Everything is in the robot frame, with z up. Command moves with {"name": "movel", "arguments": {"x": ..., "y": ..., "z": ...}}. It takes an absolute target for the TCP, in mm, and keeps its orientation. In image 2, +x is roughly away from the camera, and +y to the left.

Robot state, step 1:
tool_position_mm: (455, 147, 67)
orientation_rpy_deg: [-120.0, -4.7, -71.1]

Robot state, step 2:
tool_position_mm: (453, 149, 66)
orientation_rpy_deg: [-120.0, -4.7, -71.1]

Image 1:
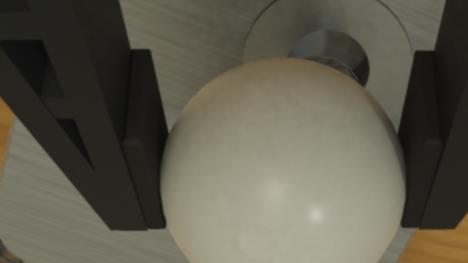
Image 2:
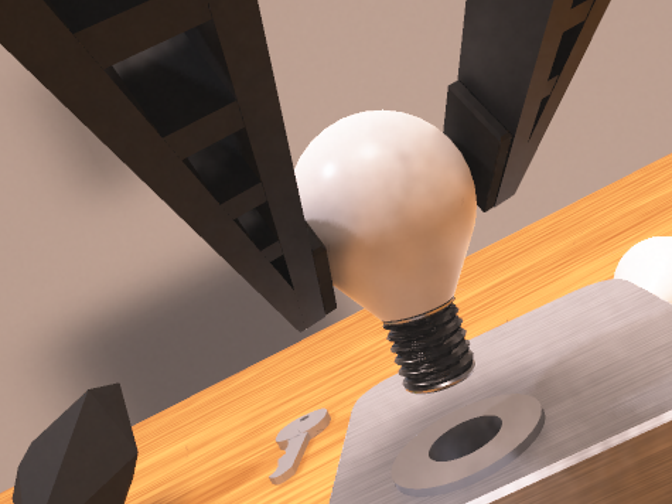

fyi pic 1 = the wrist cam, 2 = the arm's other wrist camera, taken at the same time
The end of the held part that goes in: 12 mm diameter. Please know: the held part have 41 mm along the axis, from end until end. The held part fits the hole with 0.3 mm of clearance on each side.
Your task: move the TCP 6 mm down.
{"name": "movel", "arguments": {"x": 453, "y": 149, "z": 60}}
